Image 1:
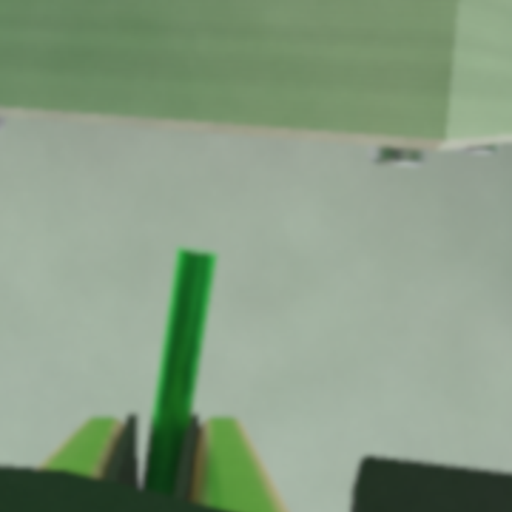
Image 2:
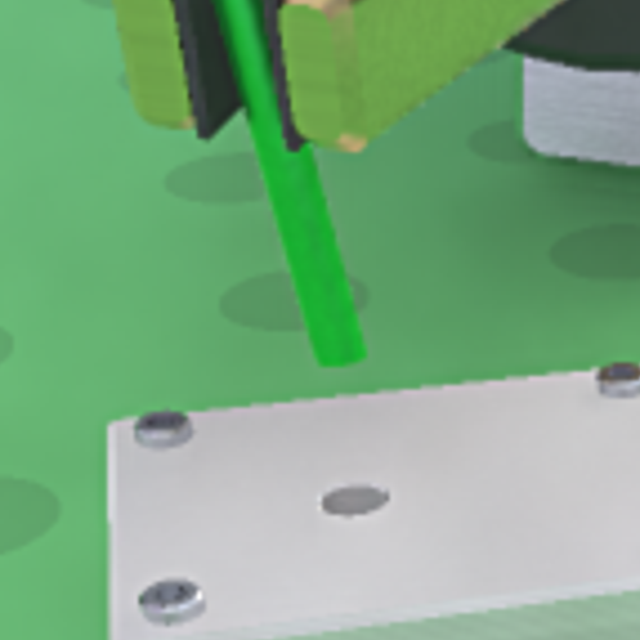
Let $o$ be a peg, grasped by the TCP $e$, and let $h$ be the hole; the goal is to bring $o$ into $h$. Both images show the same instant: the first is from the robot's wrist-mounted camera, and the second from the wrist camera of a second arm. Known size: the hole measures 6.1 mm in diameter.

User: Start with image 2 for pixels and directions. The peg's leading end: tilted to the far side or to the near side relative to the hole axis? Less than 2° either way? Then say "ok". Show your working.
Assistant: If it were straight, the peg would be seen about 65° from end-on
It's seen about 70° from end-on
Its back end leans 70 - 65 = 5° to the far side, so its leading end points to the near side
Answer: near side

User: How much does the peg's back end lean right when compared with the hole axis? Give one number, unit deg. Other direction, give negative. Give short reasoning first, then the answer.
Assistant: Leading end at [341, 357]
20 mm back along its center line: [280, 135]
If it were straight, that would be at [300, 139]
The difference has a component of 19.0 px left
At about 12.29 px/mm, that's 19.0 / 12.29 = 1.5 mm
Its back end leans asin(1.5 / 20) = 4° that way, so its leading end points right
Answer: -4
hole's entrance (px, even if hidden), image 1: [193, 122]
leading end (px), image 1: [197, 250]
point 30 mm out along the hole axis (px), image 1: [181, 382]
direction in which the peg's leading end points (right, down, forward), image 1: [0.16, -0.97, -0.17]
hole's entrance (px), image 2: [353, 498]
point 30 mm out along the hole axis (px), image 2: [293, 189]
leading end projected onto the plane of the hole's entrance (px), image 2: [367, 495]
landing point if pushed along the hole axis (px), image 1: [203, 123]
